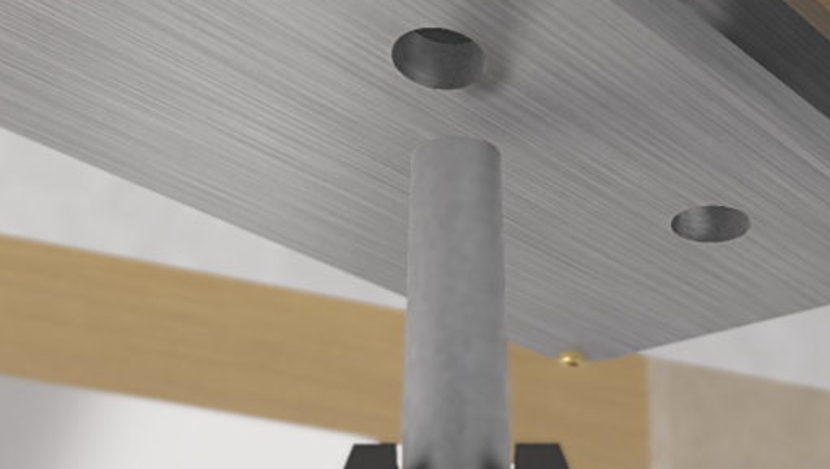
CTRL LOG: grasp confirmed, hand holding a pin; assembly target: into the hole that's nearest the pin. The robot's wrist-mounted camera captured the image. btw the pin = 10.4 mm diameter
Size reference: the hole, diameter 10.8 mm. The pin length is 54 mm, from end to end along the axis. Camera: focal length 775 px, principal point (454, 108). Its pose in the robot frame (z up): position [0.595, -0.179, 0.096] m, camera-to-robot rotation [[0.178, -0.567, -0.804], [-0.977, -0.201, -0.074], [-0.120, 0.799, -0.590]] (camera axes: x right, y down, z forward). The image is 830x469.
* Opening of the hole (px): (438, 60)
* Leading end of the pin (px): (456, 157)
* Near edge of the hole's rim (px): (442, 28)
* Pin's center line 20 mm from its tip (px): (456, 331)
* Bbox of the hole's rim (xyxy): [391, 27, 486, 89]
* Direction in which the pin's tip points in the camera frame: [0.00, -0.86, 0.52]
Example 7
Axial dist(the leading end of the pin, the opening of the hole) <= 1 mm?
No
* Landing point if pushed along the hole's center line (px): (463, 110)
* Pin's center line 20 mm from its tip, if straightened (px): (432, 323)
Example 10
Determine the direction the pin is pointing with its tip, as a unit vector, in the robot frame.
[0.07, 0.13, -0.99]
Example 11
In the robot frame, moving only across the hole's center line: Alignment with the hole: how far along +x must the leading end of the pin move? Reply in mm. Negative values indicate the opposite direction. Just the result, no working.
8
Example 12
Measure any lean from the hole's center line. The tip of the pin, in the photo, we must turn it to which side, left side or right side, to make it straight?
right
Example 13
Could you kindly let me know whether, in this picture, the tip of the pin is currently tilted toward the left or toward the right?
The tip is tilted toward the left.
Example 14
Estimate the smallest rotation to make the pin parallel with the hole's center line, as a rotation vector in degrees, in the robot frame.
[-8, 4, 0]
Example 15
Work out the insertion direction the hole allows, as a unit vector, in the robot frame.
[0.00, 0.00, -1.00]
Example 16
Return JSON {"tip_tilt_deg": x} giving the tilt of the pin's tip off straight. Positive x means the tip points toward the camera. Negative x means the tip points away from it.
{"tip_tilt_deg": 5}
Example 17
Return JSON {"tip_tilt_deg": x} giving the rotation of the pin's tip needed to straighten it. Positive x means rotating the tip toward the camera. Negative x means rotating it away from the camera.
{"tip_tilt_deg": -5}
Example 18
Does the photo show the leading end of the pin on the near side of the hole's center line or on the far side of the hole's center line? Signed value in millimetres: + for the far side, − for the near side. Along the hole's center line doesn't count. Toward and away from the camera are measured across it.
9
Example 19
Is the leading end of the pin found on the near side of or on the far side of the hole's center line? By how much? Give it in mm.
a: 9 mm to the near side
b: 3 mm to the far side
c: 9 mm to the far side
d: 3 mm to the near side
c
